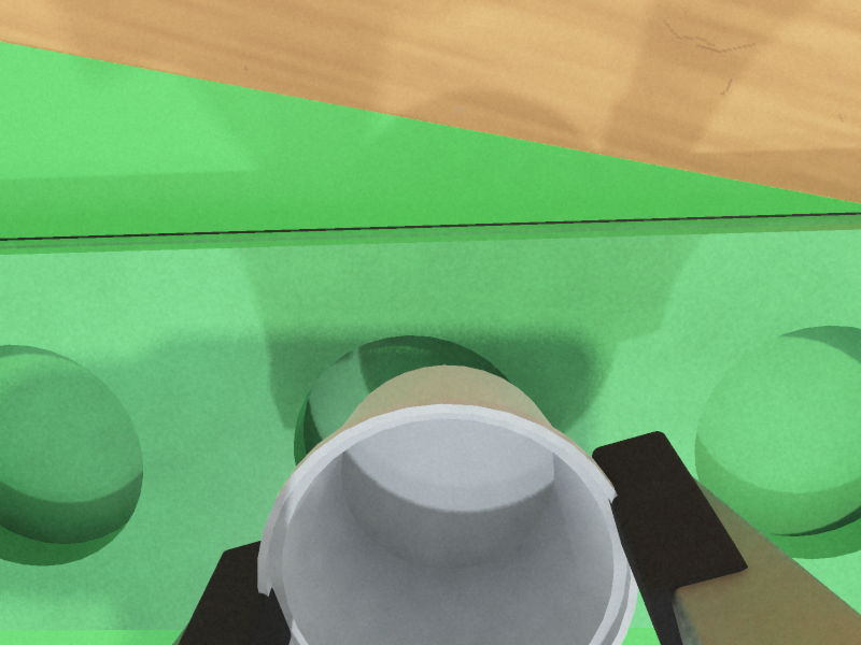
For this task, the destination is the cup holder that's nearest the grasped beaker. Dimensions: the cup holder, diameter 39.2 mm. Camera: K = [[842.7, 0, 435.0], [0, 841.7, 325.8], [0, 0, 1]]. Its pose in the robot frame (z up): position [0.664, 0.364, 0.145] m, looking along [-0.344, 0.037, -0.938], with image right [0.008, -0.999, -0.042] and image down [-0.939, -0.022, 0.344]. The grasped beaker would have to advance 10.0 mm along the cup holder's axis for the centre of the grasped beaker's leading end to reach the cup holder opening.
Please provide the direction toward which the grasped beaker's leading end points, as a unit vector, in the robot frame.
[-0.08, 0.03, -1.00]

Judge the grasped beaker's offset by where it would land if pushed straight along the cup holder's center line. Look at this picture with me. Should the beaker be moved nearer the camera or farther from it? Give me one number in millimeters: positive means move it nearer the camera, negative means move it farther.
-2 mm

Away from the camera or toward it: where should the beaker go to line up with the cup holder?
Away from it

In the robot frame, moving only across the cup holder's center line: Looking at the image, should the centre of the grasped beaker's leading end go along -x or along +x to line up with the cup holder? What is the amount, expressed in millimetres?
1 mm -x

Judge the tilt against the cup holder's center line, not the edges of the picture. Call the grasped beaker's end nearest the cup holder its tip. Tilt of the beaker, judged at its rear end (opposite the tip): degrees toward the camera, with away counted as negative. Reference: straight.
-2°

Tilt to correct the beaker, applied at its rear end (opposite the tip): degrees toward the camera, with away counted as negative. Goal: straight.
2°

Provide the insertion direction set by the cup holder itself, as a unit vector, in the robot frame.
[-0.12, -0.01, -0.99]
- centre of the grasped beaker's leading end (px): (447, 472)
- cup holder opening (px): (413, 452)
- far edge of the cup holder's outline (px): (399, 561)
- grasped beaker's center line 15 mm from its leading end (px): (447, 520)
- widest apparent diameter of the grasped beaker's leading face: 224 px
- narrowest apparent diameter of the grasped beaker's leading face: 205 px
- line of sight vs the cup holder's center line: 22°
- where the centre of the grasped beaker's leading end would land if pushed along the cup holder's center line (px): (449, 447)
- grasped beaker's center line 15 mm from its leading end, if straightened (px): (443, 516)
